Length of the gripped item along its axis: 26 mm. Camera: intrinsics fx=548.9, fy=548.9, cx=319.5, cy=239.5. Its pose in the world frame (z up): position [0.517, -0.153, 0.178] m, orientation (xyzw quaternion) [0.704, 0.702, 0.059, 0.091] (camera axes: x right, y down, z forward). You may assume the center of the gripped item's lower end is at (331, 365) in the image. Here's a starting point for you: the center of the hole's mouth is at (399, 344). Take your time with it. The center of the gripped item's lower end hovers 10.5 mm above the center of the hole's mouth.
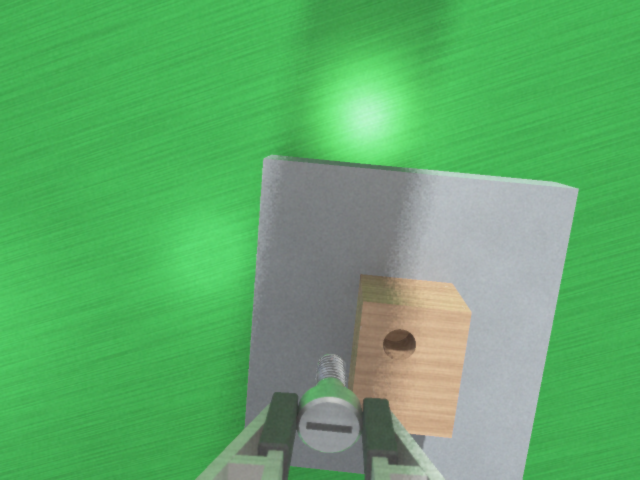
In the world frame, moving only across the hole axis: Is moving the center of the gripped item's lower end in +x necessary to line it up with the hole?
no
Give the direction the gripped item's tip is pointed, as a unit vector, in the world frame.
[-0.12, 0.00, -0.99]
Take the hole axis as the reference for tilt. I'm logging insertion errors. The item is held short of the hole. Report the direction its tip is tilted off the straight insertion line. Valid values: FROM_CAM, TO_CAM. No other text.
TO_CAM
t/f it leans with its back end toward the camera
false
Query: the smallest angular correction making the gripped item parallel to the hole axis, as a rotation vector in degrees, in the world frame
[0, -7, 0]
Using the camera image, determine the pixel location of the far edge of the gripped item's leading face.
(332, 378)
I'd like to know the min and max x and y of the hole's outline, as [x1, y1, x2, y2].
[382, 329, 416, 360]
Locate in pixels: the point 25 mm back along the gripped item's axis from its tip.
(329, 425)
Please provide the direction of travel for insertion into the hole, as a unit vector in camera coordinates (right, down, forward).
[0.04, -0.21, 0.98]
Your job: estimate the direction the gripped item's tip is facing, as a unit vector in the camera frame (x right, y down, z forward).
[0.04, -0.32, 0.95]
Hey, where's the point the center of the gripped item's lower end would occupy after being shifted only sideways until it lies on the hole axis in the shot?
(403, 360)
